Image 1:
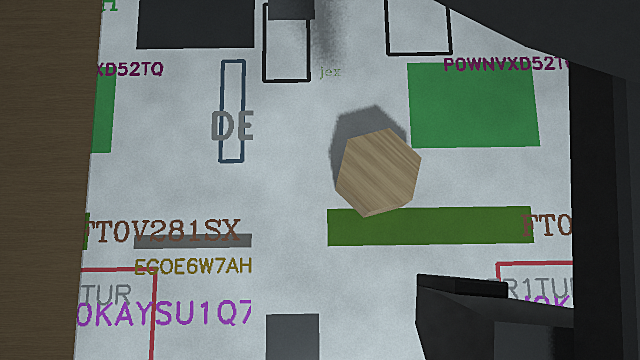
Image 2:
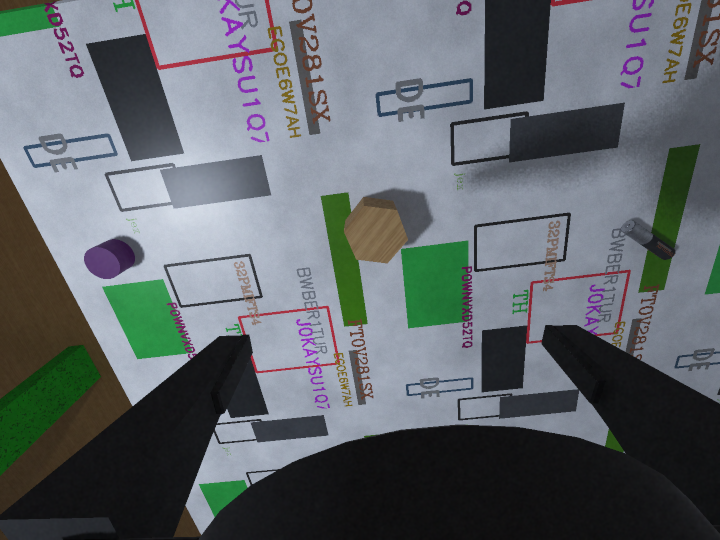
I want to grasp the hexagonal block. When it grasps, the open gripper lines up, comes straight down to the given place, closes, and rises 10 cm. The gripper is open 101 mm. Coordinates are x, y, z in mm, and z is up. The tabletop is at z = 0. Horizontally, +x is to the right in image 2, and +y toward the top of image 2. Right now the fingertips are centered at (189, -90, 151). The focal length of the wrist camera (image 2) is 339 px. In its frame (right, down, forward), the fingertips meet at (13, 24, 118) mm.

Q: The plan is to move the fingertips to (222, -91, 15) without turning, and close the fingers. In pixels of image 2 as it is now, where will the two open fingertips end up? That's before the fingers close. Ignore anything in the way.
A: (353, 231) and (494, 226)

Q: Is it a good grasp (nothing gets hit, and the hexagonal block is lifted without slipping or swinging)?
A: No.

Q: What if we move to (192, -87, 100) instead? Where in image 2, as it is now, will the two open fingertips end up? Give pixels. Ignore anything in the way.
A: (287, 275) and (497, 268)

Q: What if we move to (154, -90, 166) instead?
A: (123, 373) and (453, 363)

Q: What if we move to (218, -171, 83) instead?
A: (345, 385) and (508, 380)

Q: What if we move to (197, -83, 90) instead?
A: (300, 258) and (500, 251)

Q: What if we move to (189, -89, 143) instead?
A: (257, 328) and (532, 319)

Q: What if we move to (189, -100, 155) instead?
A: (251, 373) and (543, 365)

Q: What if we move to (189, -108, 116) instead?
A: (278, 329) and (497, 323)

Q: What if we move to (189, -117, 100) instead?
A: (286, 328) and (482, 321)
